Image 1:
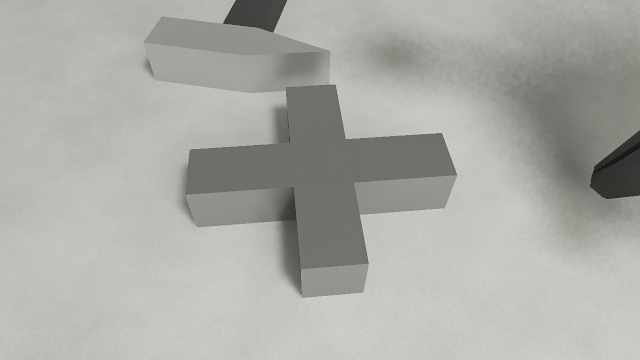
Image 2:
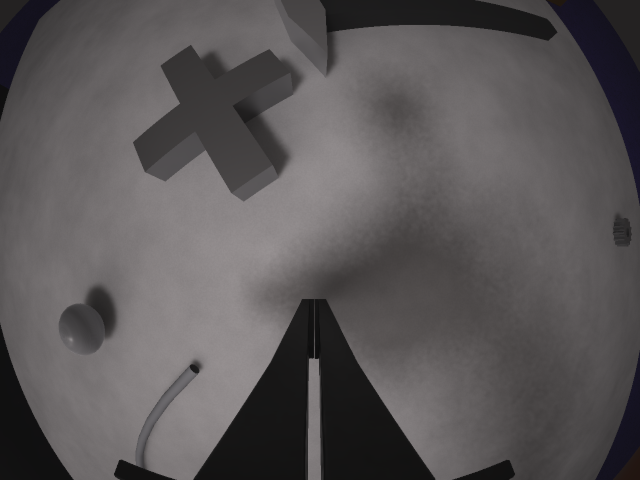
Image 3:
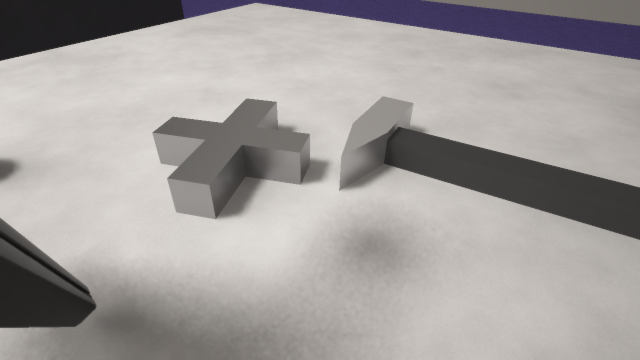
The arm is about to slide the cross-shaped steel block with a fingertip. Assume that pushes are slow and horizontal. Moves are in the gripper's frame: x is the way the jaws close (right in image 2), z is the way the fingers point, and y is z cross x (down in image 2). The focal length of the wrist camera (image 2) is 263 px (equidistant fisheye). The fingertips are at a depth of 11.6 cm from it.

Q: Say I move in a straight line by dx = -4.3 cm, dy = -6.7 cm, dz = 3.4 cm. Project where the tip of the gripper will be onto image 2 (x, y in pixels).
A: (226, 145)

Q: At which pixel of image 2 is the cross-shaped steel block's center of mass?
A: (212, 113)

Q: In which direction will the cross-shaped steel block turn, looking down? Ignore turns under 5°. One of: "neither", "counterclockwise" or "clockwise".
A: neither
